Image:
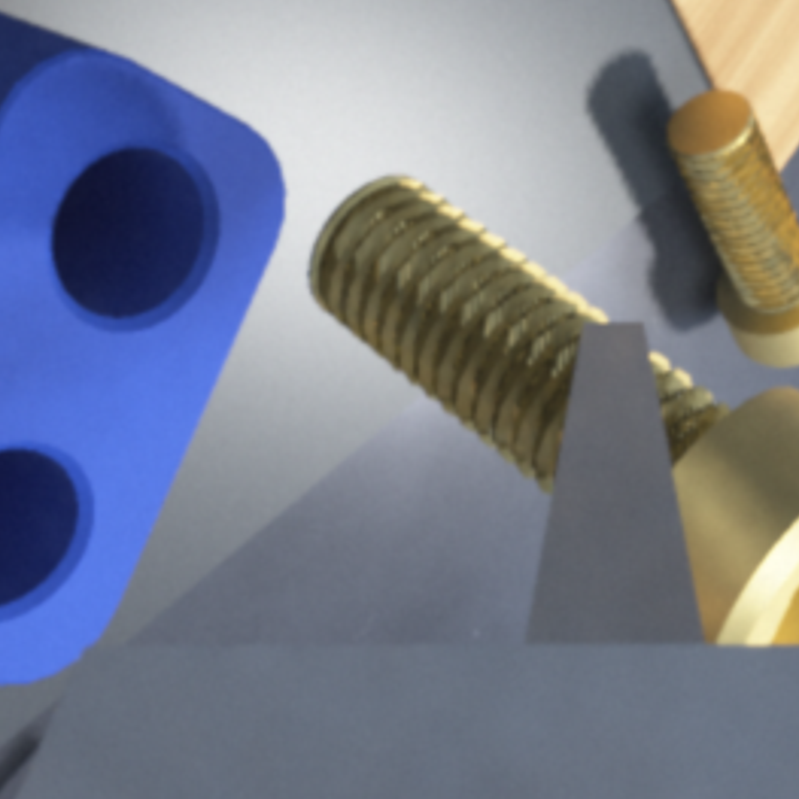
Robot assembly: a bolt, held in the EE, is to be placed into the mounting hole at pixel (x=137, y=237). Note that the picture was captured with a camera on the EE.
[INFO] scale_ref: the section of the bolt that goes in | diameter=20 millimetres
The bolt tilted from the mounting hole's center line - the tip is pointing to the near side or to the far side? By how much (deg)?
8 degrees to the near side
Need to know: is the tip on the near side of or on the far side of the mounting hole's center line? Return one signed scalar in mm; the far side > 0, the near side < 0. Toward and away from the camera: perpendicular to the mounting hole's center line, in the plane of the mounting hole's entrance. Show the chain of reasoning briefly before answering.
Tip at (368, 243), mounting hole at (137, 237)
Gap along the axis ≈ 22.6 mm
Pushed straight in, it lands at (251, 194)
Its miss has a component of 88.2 px to the far side
Scale that way ≈ 6.53 px/mm
Offset = 88.2 / 6.53 = 13.5 mm
Final answer: 13.5
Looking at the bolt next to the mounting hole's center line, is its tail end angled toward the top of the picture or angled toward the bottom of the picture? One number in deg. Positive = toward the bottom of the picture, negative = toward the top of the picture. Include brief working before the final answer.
Tip at (368, 243)
50 mm back along its center line: (671, 477)
If it were straight, that would be at (690, 378)
The difference has a component of 98.8 px toward the bottom of the picture
At about 9.52 px/mm, that's 98.8 / 9.52 = 10.4 mm
Its tail end leans asin(10.4 / 50) = 12° that way, so its tip points toward the top of the picture
Final answer: 12
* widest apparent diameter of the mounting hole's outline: 176 px
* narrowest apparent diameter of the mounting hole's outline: 147 px
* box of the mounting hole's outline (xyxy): [57, 149, 210, 321]
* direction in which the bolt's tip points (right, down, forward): [-0.72, -0.57, 0.41]
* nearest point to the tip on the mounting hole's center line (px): (253, 291)
